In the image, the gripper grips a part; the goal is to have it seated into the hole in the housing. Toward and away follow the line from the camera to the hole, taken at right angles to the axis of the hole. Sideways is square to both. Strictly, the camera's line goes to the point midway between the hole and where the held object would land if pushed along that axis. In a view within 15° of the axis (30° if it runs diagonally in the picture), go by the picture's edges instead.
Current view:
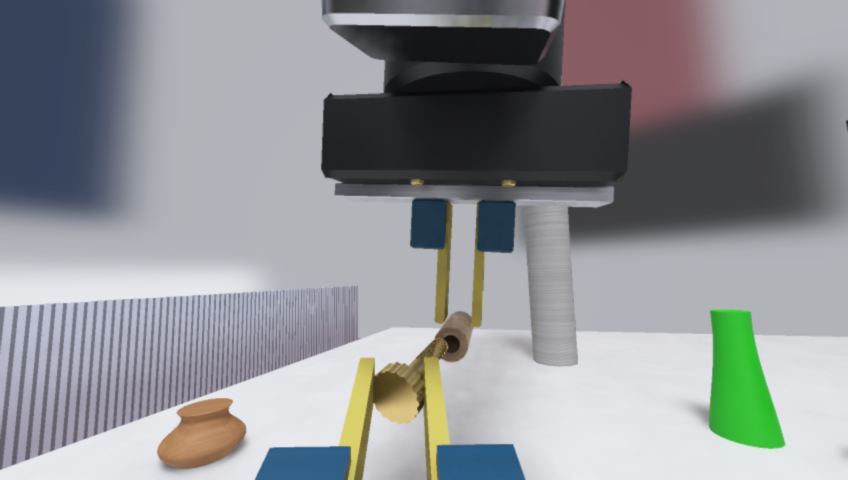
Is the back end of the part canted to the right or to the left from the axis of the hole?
Left
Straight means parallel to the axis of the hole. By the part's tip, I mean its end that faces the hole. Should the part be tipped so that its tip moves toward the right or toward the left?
Its tip should move toward the left.
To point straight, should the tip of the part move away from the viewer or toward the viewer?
away
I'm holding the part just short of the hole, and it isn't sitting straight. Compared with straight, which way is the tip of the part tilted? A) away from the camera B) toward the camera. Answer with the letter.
B
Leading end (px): (440, 345)
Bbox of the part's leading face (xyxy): [432, 337, 448, 353]
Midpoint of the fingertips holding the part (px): (399, 372)
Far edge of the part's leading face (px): (436, 352)
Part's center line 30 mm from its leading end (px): (393, 397)
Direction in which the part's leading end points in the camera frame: [0.42, -0.16, 0.89]
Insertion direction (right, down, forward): [0.19, 0.06, 0.98]
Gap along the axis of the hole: 3.1 mm
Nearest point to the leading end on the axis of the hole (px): (449, 347)
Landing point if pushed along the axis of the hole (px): (441, 343)
